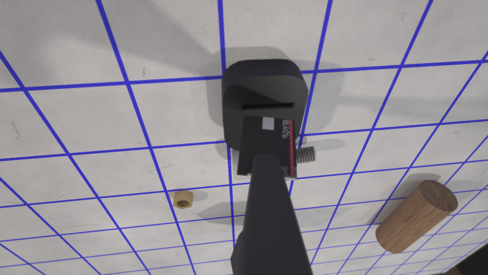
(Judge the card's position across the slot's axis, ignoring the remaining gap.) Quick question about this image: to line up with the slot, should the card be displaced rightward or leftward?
It should be displaced rightward.

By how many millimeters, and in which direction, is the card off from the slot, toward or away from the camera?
2 mm away from the camera

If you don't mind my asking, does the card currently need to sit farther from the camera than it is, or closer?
closer

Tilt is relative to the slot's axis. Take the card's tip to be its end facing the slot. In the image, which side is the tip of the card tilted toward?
Right

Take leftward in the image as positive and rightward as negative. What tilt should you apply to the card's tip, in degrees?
12°

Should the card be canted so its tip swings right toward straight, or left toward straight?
Left
